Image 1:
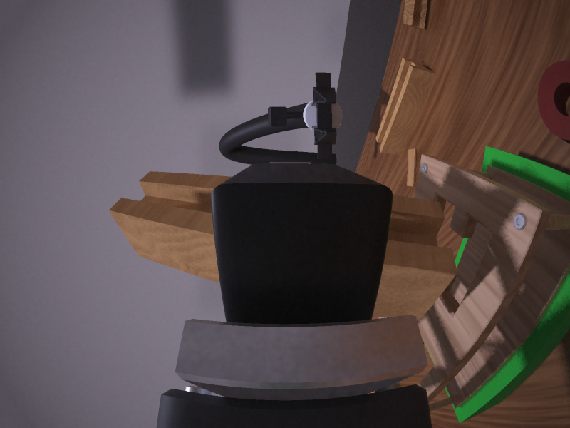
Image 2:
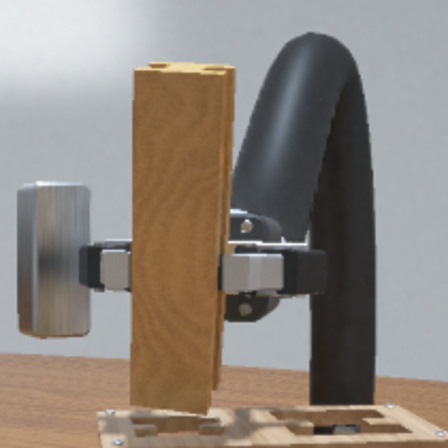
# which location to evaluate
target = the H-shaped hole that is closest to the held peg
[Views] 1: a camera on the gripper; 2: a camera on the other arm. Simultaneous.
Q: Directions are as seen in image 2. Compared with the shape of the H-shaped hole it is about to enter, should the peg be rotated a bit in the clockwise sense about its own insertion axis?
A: No
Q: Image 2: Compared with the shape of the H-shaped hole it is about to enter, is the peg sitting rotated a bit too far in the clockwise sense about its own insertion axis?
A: Yes
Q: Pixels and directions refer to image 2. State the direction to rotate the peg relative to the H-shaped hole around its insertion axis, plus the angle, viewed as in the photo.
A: counterclockwise, 19°
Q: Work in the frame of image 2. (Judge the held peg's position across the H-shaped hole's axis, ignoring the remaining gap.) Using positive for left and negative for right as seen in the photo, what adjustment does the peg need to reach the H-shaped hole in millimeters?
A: -0.9 mm
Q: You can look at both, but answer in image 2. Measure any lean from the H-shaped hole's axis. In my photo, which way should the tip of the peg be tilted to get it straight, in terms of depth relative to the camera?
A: Toward the camera
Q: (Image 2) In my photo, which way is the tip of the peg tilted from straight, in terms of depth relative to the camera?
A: Away from the camera
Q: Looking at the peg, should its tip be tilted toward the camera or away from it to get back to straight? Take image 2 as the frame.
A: toward
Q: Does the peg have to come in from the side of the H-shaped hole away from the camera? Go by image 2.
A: Yes
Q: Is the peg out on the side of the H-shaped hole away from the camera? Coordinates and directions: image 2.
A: Yes
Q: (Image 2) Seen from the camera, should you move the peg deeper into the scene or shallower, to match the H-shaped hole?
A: Shallower
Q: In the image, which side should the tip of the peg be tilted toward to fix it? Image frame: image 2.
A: Right
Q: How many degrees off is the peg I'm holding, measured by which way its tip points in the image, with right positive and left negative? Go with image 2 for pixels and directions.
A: -2°
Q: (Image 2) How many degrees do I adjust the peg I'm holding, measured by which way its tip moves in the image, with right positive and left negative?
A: 2°
